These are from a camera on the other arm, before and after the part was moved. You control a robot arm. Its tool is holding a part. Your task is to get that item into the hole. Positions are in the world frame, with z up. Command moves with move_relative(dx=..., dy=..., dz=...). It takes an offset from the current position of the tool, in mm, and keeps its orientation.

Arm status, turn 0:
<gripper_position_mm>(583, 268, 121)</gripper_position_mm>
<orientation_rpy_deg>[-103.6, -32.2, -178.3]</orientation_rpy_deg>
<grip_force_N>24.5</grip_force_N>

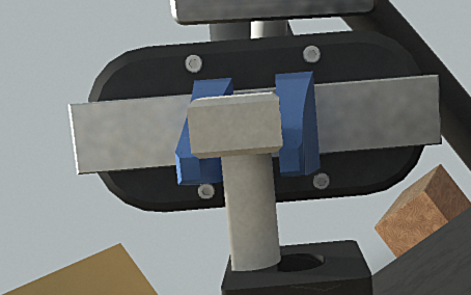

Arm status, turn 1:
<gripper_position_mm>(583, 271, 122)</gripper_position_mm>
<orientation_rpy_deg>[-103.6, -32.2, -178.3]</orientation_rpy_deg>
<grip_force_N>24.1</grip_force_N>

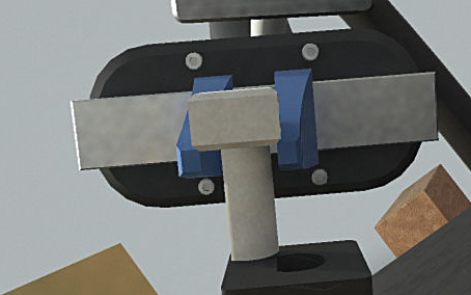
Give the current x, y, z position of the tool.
(583, 271, 122)
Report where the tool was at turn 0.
(583, 268, 121)
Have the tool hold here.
move_relative(dx=0, dy=0, dz=0)
